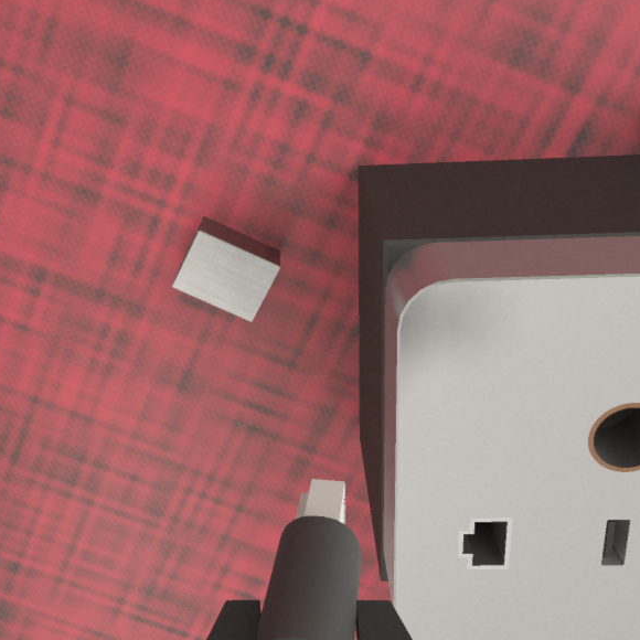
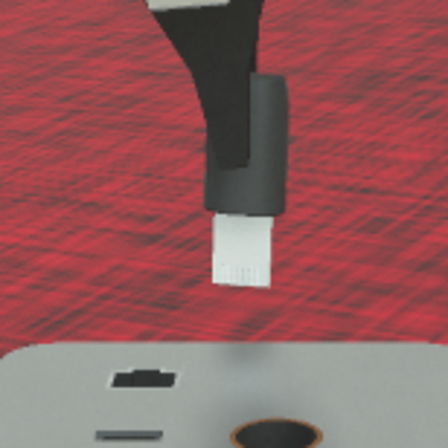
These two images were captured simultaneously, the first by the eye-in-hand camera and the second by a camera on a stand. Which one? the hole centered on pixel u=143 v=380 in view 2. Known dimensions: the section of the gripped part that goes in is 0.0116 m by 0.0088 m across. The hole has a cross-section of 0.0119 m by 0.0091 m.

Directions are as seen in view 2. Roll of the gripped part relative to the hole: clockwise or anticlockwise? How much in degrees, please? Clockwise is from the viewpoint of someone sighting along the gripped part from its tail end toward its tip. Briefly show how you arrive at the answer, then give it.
Across its tip, its midline runs from (213, 280) to (269, 285)
Matched to the hole, that would run from (213, 280) to (269, 285)
So it's rolled about 0°
Answer: 0°

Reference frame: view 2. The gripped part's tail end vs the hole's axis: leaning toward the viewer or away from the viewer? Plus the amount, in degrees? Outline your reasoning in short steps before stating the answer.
Tip at (241, 282)
20 mm back along its center line: (245, 186)
If it were straight, that would be at (235, 189)
The difference has a component of 4.0 px away from the viewer
At about 1.42 px/mm, that's 4.0 / 1.42 = 2.8 mm
Its tail end leans asin(2.8 / 20) = 8° that way, so its tip points toward the viewer
Answer: Away, 8°

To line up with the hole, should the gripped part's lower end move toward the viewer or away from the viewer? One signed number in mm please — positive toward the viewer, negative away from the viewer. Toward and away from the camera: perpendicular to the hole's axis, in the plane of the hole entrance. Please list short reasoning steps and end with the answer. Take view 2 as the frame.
View 2: tip at (241, 282), hole at (143, 380)
View 1: tip at (328, 504), hole at (489, 543)
Let g be the gap along the axis, d the offset away from view 2's camera, and s the offset to the right in view 2
s ≈ 20.5 mm
In view 2 it looks 18.6 mm out along the axis: 0.93 g + 0.37 d - 0.01 s = 18.6
In view 1 it looks -27.9 mm across the axis (right is positive): -0.98 d + 0.2 s = -27.9
Solving: g = 7.2 mm, d = 32.7 mm
Answer: +32.7

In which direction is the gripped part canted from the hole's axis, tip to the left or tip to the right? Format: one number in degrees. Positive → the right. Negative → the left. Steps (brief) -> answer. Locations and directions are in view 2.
Tip at (241, 282)
20 mm back along its center line: (245, 186)
If it were straight, that would be at (235, 189)
The difference has a component of 9.9 px to the right
At about 4.89 px/mm, that's 9.9 / 4.89 = 2.0 mm
Its tail end leans asin(2.0 / 20) = 6° that way, so its tip points to the left
Answer: -6

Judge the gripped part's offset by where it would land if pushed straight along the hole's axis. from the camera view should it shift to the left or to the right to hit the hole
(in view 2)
to the left

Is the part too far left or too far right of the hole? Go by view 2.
right
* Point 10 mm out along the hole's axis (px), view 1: (501, 579)
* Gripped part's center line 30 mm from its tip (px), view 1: (310, 614)
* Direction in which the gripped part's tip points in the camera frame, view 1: [0.20, -0.26, 0.94]
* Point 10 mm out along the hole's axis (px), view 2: (140, 330)
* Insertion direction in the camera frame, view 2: [0.07, 0.99, 0.12]
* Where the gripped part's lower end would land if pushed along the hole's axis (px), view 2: (243, 316)
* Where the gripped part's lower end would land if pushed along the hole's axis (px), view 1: (327, 481)

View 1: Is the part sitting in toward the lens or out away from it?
in

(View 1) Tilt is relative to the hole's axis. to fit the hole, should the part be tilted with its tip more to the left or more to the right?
left

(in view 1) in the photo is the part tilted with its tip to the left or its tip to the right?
right
